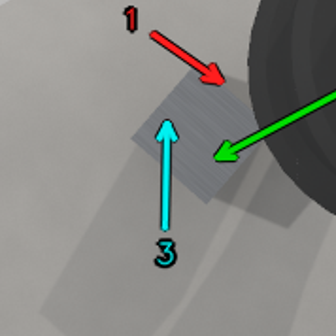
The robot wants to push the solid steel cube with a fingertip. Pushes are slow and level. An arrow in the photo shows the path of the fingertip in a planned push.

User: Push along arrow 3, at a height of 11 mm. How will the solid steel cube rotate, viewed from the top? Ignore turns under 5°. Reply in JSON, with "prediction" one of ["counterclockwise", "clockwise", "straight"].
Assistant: {"prediction": "clockwise"}

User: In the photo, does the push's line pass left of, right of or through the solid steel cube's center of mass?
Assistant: Left of it

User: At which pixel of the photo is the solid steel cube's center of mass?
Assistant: (203, 132)

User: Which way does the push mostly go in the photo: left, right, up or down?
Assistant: up

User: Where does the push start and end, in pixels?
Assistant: From (165, 227) to (167, 123)
